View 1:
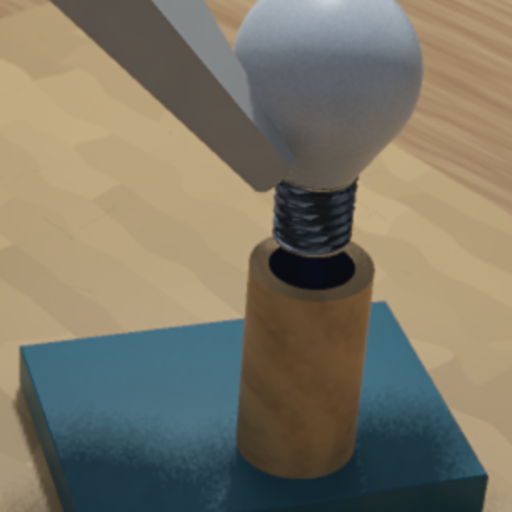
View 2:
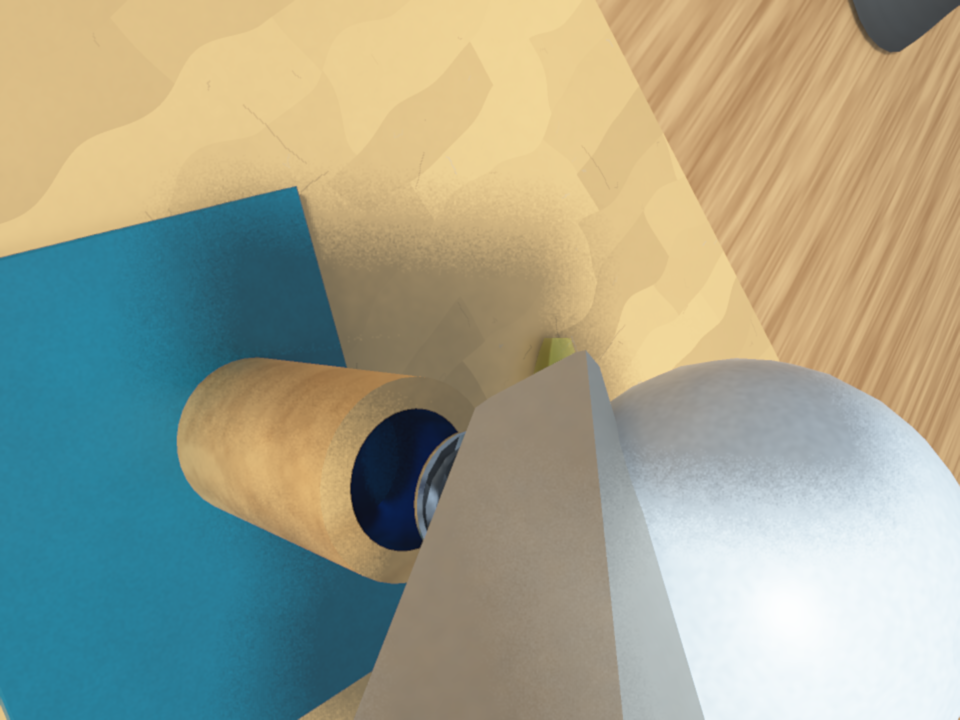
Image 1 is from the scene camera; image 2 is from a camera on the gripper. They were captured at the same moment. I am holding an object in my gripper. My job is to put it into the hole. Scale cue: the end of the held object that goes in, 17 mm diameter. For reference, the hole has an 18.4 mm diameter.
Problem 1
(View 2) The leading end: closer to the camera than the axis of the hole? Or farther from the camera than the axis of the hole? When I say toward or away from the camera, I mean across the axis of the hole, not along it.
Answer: Farther
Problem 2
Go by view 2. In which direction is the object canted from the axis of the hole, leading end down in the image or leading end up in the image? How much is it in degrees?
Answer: 0.0 degrees
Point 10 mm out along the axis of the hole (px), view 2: (460, 493)
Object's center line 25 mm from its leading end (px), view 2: (622, 539)
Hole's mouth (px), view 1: (312, 265)
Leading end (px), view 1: (311, 236)
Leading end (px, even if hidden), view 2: (467, 495)
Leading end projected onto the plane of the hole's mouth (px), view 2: (426, 484)
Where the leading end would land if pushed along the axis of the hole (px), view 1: (308, 270)
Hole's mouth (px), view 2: (412, 479)
